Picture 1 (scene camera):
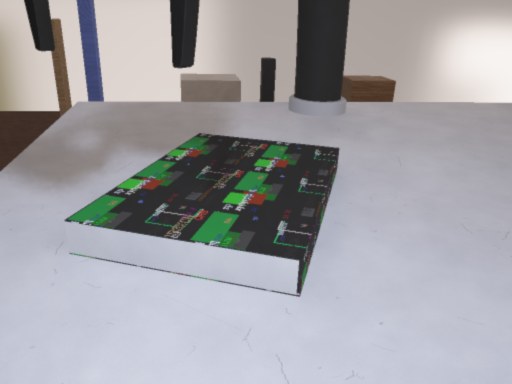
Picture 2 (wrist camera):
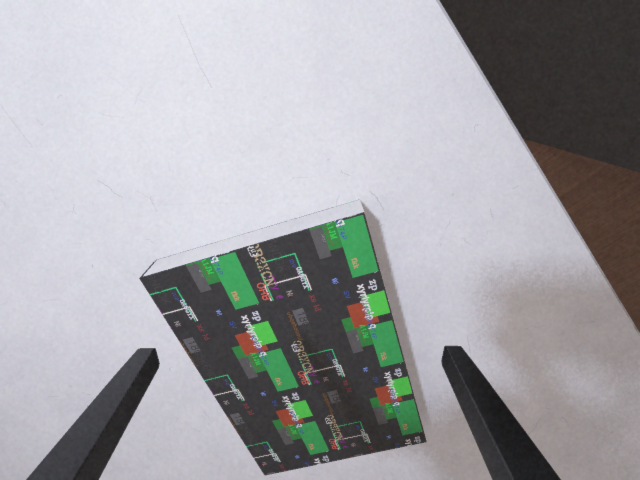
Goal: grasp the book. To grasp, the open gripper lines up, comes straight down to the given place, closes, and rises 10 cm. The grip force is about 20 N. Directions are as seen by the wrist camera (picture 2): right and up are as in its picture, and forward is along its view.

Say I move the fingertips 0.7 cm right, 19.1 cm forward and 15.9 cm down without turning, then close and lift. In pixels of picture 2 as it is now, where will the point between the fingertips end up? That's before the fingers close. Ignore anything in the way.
[321, 459]

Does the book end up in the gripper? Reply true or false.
false
